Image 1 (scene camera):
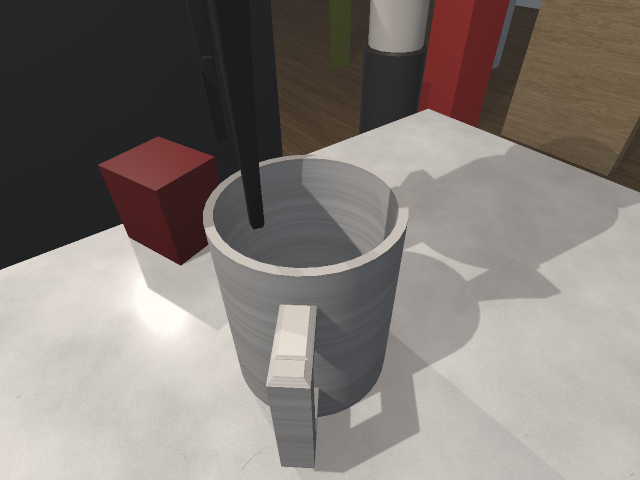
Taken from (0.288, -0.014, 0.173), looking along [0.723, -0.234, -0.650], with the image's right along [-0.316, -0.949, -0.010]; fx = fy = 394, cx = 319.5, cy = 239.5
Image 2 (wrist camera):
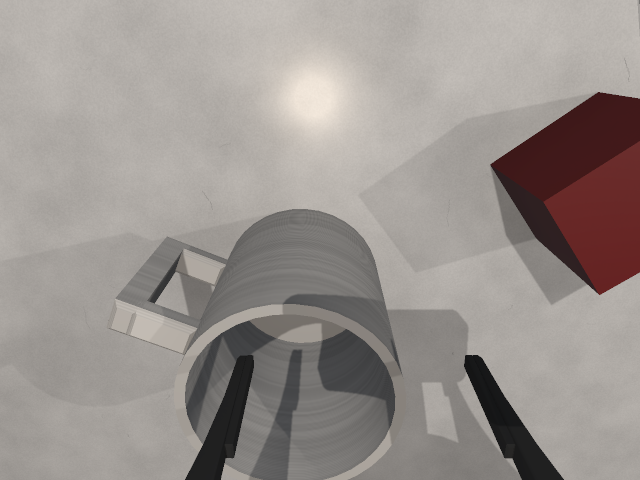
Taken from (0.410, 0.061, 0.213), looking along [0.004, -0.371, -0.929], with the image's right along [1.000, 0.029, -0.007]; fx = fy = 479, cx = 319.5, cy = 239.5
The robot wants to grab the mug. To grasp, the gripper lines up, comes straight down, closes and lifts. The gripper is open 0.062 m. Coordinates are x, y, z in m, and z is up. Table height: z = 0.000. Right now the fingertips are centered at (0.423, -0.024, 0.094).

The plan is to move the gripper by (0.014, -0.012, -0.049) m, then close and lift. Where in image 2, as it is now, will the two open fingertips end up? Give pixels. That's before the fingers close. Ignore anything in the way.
(307, 312) and (462, 312)

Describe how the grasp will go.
It's held firmly, and lifts cleanly.

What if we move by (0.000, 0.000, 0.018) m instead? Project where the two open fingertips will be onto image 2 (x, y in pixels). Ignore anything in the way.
(244, 402) and (483, 402)

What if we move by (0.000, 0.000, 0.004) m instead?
(252, 368) and (467, 368)

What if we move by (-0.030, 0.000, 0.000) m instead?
(151, 357) and (361, 357)

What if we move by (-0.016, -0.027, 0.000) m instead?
(203, 428) and (399, 428)

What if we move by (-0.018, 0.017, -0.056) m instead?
(225, 234) and (384, 234)
